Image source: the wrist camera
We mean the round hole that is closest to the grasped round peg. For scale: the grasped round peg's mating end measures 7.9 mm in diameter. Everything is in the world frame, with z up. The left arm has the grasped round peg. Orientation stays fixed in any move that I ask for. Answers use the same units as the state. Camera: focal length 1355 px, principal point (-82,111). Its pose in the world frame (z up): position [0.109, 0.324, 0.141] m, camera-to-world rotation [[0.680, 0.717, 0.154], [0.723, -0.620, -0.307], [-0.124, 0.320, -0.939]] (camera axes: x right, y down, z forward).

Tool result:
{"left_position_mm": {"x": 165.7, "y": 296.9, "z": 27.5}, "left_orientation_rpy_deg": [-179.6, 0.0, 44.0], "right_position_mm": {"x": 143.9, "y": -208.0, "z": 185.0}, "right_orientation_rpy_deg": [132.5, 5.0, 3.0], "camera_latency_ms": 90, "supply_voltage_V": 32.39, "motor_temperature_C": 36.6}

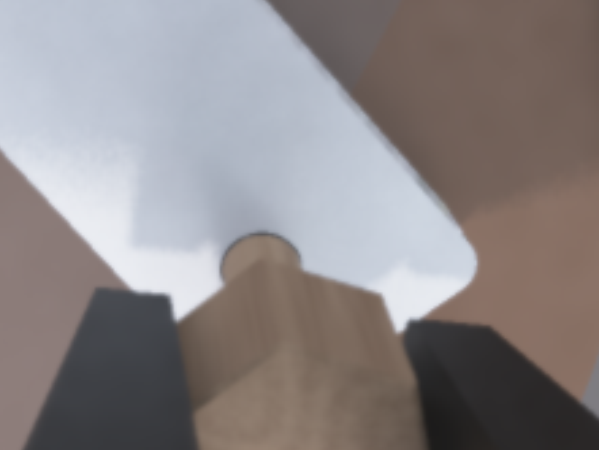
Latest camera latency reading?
90 ms

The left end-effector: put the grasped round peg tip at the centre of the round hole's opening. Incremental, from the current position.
{"x": 0.0, "y": 0.0, "z": -0.3}
